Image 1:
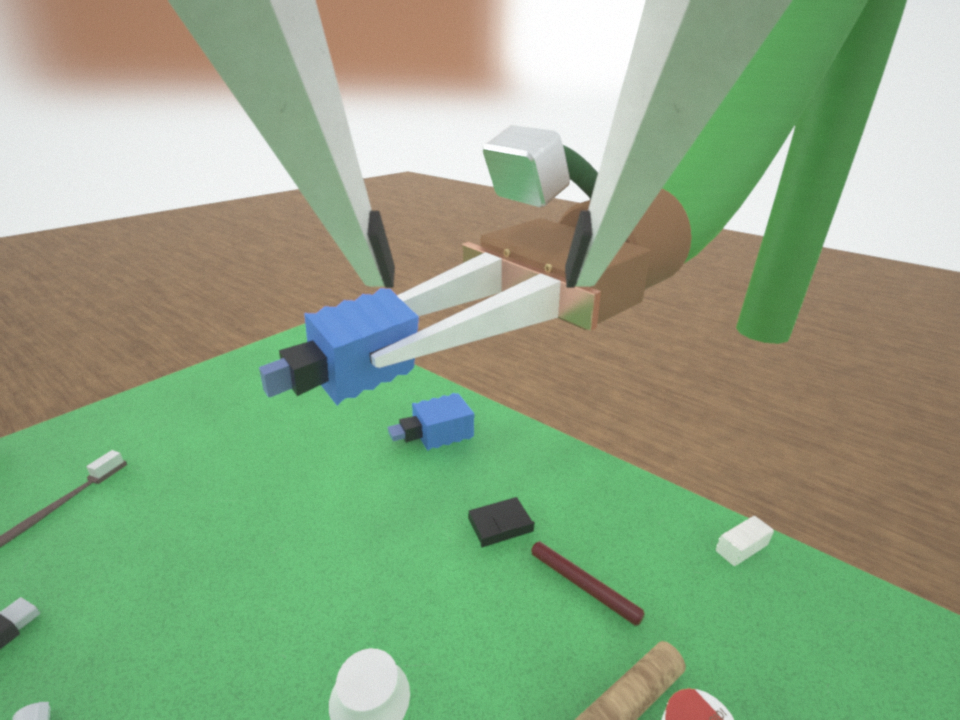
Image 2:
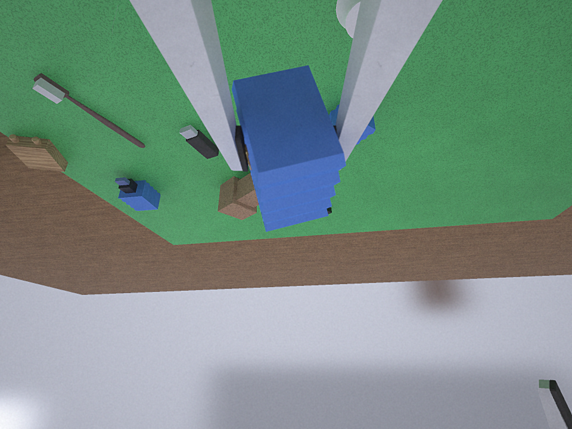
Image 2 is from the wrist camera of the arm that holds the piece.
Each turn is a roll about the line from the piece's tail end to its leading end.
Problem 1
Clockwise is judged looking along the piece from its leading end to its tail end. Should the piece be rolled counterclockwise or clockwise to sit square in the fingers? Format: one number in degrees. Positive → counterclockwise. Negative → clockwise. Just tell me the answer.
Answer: 15
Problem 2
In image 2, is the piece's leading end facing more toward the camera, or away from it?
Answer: away
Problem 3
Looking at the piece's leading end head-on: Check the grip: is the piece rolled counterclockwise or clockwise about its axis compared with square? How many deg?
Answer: clockwise, 15 degrees
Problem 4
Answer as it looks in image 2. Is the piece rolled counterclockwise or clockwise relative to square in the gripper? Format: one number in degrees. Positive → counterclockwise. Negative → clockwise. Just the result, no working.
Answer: 15
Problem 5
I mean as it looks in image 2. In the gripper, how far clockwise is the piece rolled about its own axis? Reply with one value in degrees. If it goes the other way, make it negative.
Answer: -15
